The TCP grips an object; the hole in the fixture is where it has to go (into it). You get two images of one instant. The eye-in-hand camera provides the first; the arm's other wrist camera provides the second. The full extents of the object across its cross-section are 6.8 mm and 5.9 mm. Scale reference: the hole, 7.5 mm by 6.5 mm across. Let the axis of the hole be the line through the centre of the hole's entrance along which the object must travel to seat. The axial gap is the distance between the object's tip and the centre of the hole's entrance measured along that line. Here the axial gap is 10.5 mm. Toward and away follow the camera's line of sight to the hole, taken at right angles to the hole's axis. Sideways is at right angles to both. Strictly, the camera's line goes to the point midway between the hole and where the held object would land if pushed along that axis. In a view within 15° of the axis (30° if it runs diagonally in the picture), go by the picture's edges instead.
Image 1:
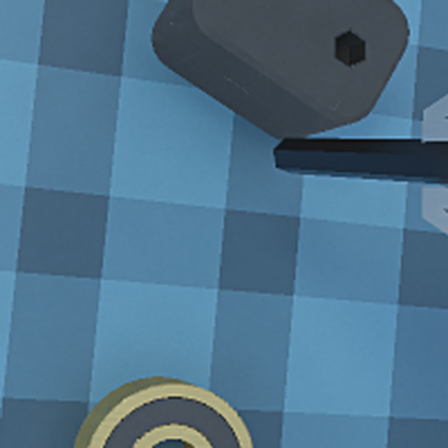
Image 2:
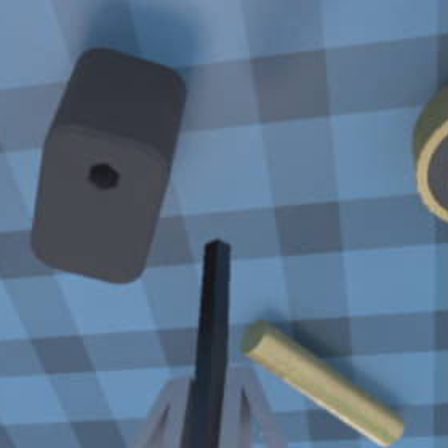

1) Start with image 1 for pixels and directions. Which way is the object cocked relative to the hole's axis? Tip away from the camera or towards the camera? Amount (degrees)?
5.8° towards
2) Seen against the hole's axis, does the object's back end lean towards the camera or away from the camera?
Away
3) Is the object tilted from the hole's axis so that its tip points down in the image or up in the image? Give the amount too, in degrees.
8.4° up
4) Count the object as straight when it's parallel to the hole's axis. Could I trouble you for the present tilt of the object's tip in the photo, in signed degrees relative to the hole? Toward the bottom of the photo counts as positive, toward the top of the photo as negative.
-8.4°
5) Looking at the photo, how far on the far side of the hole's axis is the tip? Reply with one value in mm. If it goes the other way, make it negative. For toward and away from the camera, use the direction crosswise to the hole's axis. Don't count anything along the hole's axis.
-24.2
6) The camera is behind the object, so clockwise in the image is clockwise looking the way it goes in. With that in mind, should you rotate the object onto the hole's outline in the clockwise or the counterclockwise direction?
Rotate it in the clockwise direction.
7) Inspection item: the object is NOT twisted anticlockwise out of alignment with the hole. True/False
False
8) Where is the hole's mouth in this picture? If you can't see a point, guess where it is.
(350, 48)
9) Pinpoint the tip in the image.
(287, 155)
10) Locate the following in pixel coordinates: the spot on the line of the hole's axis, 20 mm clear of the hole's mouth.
(393, 29)
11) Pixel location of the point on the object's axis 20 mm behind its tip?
(342, 157)
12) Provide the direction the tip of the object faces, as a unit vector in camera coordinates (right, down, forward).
[-0.47, -0.06, 0.88]
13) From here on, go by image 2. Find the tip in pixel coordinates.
(217, 250)
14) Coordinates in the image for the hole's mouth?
(103, 177)
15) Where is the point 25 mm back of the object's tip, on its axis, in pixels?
(214, 313)
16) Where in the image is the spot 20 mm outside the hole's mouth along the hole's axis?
(86, 233)
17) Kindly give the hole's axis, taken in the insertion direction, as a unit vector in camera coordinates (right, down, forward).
[0.08, -0.73, 0.68]
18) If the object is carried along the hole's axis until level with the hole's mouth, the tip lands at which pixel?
(221, 221)
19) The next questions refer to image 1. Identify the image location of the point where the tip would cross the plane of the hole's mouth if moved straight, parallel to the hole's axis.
(268, 160)
